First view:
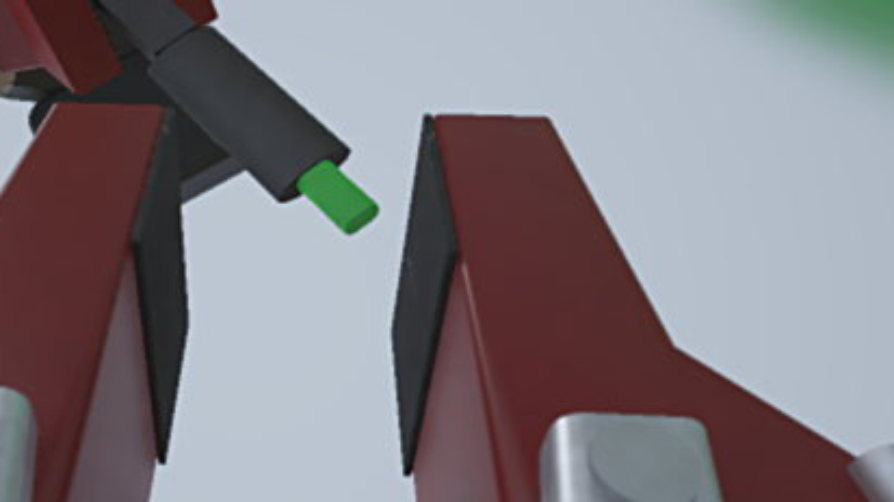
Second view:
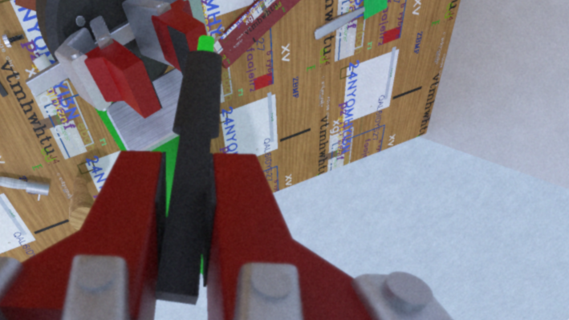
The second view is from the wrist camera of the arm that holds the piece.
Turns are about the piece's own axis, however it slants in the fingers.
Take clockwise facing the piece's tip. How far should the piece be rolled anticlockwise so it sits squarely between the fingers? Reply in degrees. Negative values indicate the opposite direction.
-4
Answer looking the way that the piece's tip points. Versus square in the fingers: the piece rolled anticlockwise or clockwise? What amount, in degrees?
clockwise, 4°
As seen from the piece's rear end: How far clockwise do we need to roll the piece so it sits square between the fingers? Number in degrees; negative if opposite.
-4
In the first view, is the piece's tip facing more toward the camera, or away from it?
toward
